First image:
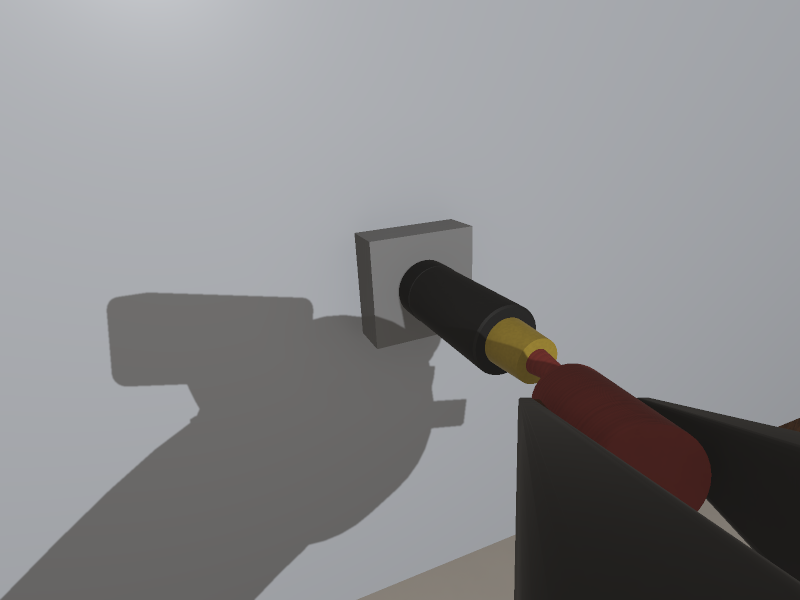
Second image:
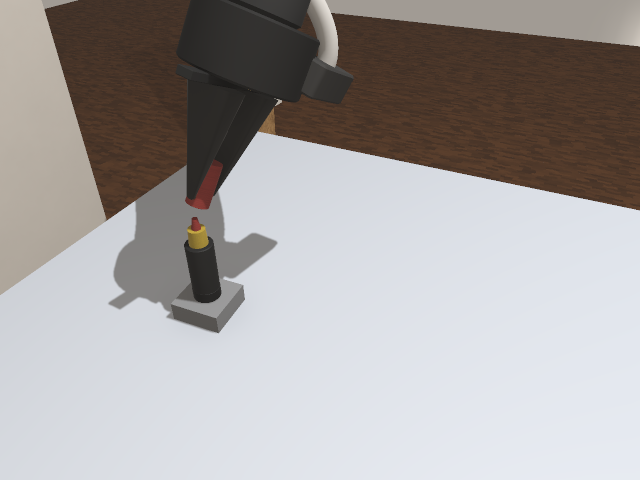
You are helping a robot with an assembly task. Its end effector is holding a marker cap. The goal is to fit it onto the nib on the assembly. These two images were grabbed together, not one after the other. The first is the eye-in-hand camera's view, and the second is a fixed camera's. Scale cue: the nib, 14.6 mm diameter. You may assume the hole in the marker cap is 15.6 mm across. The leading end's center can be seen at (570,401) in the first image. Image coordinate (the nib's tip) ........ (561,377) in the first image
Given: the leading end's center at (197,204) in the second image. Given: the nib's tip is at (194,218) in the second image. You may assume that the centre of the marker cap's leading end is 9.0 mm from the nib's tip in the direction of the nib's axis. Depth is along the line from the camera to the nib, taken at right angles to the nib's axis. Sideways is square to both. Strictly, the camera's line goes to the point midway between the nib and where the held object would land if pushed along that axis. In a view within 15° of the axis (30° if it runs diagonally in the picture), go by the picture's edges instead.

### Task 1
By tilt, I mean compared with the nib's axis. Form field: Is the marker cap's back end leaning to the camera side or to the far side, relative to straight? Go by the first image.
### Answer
The back end leans 27° to the camera side.
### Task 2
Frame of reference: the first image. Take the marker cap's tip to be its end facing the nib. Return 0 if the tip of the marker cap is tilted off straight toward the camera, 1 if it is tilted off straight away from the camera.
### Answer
1
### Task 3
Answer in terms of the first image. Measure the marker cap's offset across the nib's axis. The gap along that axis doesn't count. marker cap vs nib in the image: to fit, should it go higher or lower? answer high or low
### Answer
high
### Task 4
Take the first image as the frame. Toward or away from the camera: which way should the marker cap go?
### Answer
Away from the camera
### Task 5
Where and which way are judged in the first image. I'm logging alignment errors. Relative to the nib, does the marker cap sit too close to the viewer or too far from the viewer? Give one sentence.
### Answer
It sits too close to the viewer.
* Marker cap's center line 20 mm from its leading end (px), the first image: (611,441)
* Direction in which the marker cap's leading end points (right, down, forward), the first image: [0.00, -0.13, 0.99]
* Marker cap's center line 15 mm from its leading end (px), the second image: (203,185)
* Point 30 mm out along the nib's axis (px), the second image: (188,182)
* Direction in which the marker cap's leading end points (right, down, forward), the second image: [-0.37, 0.88, 0.32]
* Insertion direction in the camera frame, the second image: [0.00, 0.81, 0.59]
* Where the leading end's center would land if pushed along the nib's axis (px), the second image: (198,214)
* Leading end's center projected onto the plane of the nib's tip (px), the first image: (543,382)
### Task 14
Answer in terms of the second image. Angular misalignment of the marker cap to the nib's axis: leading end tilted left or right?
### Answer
Left
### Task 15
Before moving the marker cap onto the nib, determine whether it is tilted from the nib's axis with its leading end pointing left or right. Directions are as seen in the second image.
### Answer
Left
